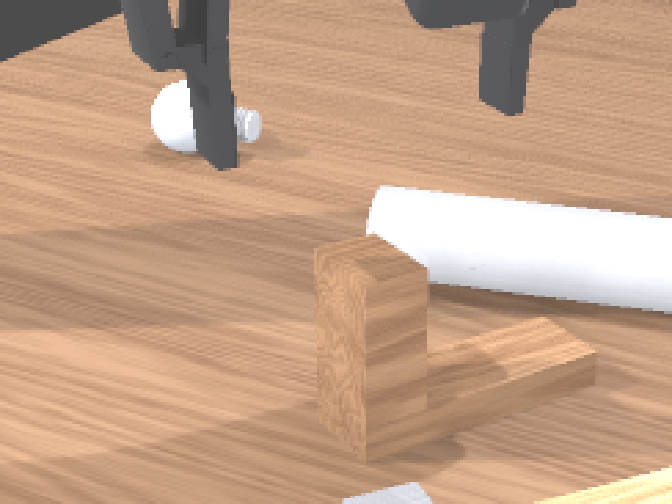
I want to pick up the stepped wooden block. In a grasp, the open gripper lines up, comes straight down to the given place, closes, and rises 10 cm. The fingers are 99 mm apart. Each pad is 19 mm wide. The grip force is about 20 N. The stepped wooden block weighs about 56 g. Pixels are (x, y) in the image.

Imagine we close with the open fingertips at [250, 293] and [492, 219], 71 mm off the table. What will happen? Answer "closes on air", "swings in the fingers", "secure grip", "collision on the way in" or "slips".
closes on air
